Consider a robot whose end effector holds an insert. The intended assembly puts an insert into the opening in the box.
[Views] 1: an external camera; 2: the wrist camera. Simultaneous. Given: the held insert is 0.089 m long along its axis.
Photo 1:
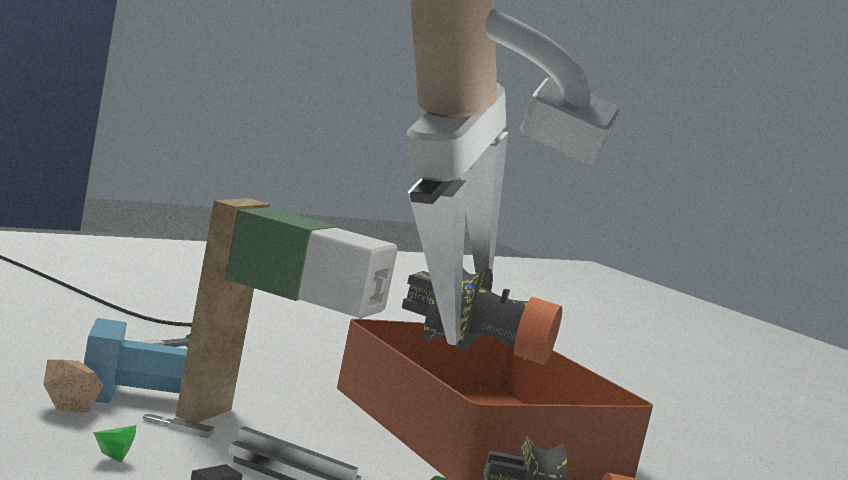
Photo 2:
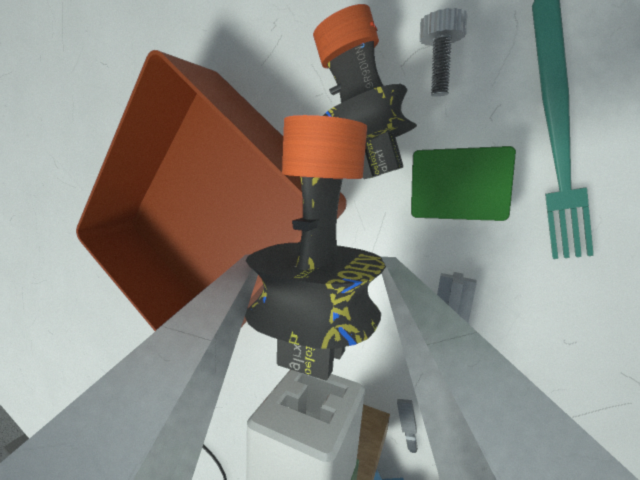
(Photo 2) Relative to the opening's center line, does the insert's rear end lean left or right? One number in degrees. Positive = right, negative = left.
0

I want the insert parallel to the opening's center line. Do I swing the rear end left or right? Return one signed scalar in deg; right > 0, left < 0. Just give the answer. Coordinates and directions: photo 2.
0

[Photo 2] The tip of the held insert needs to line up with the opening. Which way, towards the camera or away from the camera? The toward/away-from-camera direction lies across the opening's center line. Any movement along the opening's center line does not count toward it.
away

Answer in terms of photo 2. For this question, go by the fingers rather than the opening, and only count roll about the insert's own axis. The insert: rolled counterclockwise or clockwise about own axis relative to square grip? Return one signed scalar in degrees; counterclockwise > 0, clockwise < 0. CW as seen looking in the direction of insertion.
-22

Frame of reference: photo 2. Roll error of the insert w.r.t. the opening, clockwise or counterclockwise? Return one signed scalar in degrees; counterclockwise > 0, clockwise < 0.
1

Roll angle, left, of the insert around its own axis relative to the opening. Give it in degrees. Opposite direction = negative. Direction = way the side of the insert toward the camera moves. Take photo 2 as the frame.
-1

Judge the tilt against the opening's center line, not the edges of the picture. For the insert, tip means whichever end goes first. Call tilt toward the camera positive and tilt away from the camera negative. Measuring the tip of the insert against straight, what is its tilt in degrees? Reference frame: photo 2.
+2°

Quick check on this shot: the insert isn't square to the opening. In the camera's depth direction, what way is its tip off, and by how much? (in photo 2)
Toward the camera, 2°
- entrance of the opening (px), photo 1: (379, 287)
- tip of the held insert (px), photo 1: (411, 288)
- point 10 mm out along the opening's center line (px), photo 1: (394, 292)
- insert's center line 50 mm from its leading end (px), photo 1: (489, 314)
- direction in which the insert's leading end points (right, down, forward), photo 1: [-0.91, -0.28, 0.32]
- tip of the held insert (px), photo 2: (312, 359)
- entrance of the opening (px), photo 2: (314, 394)
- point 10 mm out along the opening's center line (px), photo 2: (315, 373)
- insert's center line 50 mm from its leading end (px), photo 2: (319, 235)
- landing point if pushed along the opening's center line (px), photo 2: (309, 401)
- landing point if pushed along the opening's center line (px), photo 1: (381, 280)

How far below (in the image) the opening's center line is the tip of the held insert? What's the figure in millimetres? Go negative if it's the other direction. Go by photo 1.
-4.7

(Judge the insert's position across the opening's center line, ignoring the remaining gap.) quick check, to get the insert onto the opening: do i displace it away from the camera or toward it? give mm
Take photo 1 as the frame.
away from the camera, 1.1 mm

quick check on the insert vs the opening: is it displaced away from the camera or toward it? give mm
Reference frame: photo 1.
toward the camera, 1.1 mm
